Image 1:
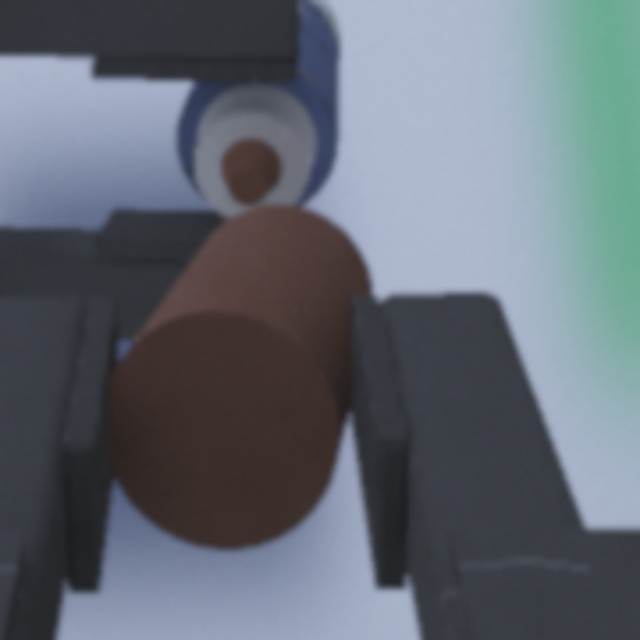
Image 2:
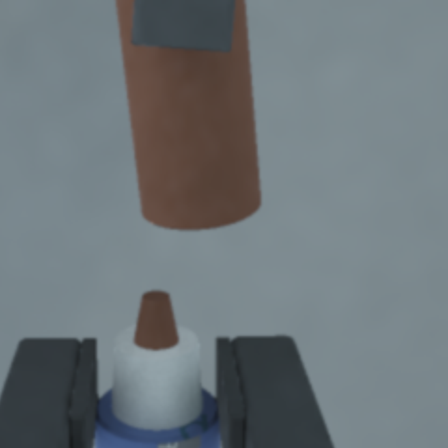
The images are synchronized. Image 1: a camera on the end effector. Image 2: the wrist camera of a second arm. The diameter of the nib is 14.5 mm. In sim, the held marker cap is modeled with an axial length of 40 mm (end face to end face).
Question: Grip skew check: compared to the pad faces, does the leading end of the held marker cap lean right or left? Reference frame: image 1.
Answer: Right

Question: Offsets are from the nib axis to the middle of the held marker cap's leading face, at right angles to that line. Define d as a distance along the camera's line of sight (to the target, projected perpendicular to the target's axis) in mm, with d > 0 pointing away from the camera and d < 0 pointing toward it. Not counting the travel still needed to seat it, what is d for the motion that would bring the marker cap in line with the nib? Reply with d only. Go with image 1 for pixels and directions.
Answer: -6.6

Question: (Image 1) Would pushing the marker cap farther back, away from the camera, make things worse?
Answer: Yes

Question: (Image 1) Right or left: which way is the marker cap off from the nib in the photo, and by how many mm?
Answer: Right, 5.4 mm

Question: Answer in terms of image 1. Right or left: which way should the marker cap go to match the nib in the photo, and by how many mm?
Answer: Left, 5.4 mm

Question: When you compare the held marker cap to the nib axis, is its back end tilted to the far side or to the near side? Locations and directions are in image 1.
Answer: Near side

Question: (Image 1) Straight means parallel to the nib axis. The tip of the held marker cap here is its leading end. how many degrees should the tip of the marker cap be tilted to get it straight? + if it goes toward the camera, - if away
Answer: +5°

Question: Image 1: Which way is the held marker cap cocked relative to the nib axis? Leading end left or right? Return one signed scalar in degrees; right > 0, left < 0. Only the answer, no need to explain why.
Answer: 6

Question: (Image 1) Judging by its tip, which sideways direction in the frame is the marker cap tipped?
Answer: Right

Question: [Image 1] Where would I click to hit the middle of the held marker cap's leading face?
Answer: [282, 294]

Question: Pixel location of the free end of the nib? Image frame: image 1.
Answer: [247, 187]

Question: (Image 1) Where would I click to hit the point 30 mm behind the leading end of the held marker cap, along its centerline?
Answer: [238, 389]

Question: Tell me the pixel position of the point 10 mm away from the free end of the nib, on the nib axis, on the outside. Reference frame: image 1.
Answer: [241, 216]

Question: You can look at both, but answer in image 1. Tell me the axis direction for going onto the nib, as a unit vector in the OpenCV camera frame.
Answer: [0.08, -0.14, 0.99]

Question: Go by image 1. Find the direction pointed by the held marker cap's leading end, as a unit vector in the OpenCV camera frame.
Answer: [0.17, -0.04, 0.99]

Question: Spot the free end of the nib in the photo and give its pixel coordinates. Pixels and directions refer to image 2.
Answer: [155, 295]

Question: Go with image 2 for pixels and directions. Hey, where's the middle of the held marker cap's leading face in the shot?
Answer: [201, 207]

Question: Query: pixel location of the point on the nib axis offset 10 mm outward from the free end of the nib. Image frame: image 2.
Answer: [155, 233]

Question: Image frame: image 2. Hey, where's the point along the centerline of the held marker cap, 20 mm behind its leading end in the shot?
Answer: [188, 83]

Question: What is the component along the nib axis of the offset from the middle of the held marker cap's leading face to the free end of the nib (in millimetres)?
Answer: 12.9 mm

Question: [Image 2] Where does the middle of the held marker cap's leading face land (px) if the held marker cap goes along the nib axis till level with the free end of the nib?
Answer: [201, 284]

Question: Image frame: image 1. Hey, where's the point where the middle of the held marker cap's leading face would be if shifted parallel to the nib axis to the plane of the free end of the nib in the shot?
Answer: [286, 251]

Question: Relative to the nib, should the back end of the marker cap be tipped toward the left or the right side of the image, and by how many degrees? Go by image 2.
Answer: Toward the right side, 6 degrees

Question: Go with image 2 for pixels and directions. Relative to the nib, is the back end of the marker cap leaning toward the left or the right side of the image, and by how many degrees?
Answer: Toward the left side, 6 degrees

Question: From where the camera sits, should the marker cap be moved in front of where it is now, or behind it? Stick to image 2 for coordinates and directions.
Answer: in front

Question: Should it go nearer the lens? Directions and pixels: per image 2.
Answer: Yes
